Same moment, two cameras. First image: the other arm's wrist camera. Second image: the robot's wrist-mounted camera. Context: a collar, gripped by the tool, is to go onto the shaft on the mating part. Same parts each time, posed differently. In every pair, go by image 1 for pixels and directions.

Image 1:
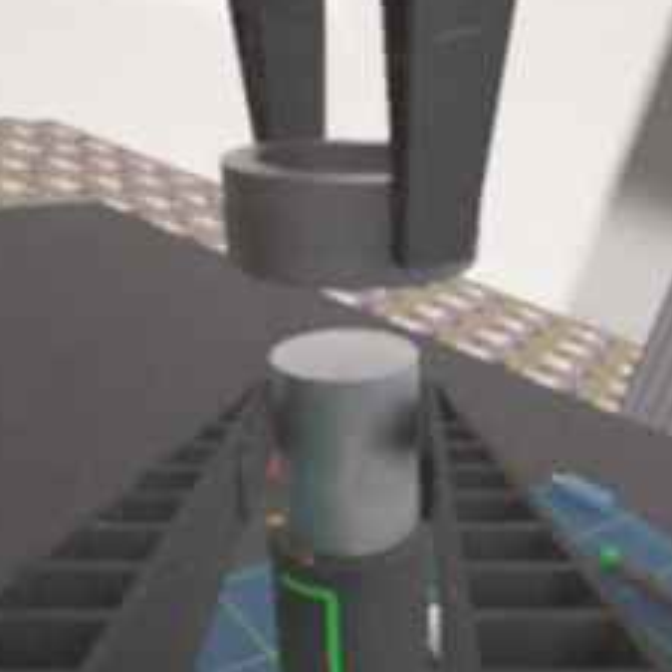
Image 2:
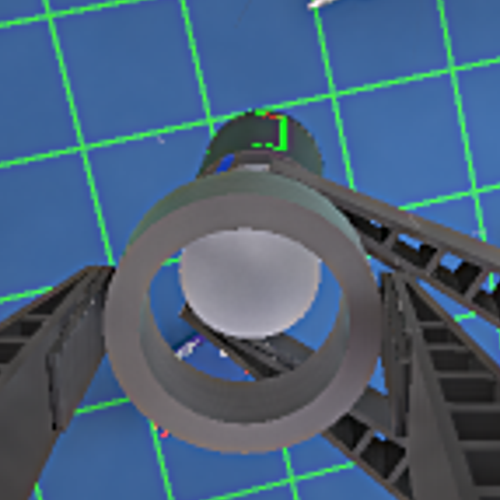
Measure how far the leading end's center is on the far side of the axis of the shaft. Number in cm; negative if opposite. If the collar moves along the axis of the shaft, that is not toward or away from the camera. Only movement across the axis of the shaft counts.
0.1

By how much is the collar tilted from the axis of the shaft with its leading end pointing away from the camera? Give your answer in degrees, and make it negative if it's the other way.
2.2

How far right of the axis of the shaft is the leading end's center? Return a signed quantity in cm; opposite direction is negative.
0.2

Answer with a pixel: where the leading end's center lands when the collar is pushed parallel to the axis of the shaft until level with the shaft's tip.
(356, 351)

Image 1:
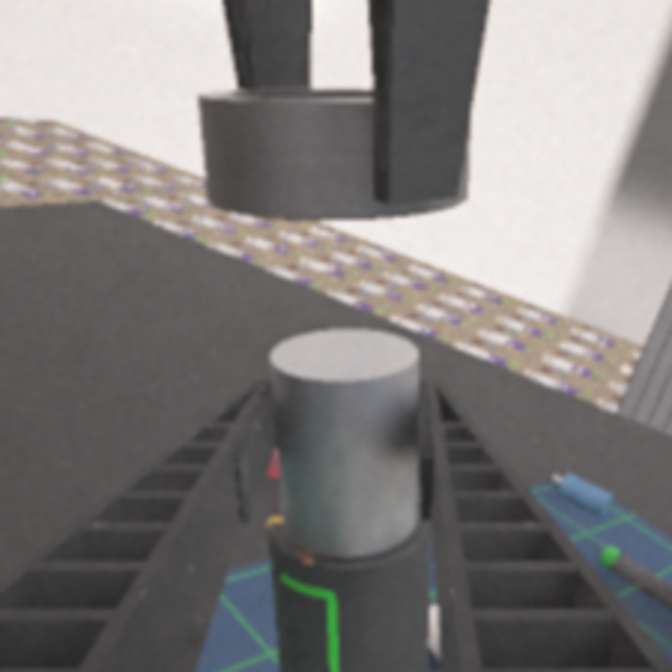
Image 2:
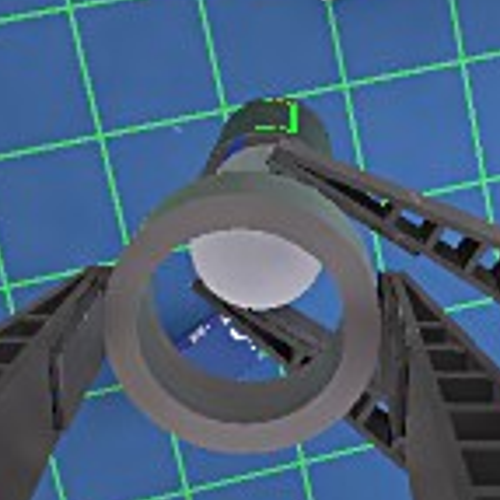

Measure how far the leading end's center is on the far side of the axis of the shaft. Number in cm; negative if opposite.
0.0

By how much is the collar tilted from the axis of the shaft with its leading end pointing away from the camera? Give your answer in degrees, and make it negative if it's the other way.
0.0

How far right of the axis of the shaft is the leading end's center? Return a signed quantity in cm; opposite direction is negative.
0.0

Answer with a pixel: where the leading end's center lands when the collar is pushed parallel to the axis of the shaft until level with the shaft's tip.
(344, 353)

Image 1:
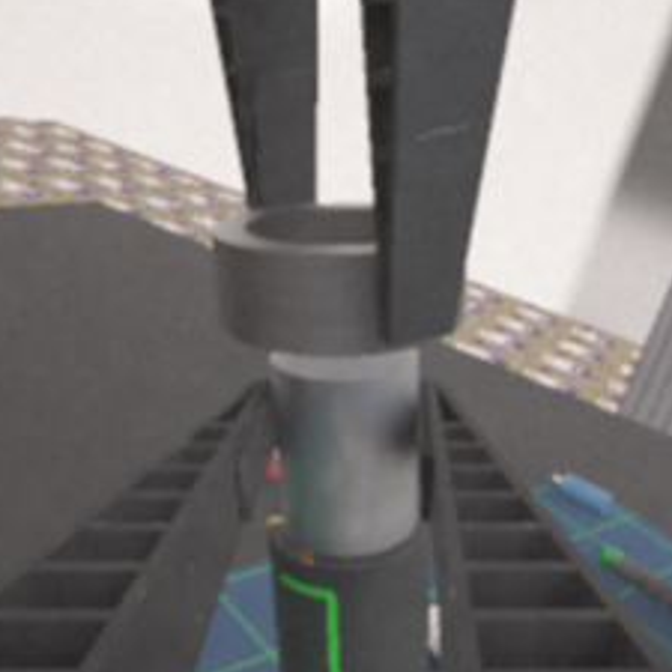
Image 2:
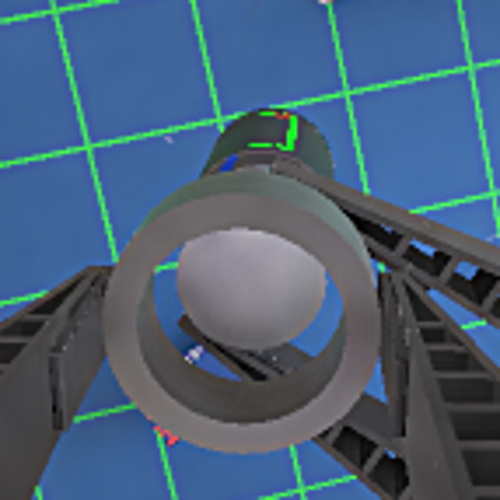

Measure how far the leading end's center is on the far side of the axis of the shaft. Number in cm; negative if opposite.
0.0

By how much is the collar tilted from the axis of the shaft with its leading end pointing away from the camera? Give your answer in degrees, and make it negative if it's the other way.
0.0

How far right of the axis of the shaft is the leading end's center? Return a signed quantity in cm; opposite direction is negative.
0.0

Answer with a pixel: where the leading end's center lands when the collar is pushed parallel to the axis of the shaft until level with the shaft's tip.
(344, 353)
